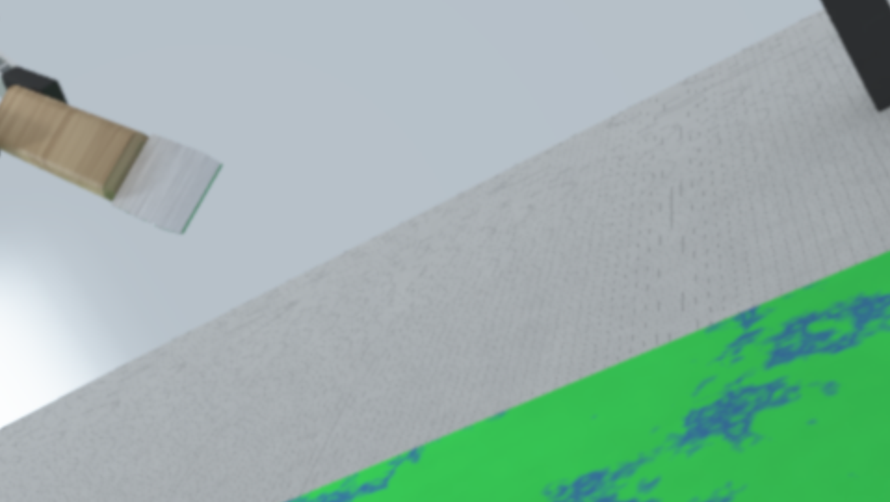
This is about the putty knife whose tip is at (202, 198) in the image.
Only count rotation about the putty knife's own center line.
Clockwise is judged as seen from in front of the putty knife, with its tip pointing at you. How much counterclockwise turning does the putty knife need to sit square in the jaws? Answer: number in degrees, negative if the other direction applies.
-30
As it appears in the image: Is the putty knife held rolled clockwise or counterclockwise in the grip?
Counterclockwise
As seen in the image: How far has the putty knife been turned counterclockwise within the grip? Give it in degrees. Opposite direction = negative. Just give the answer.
30
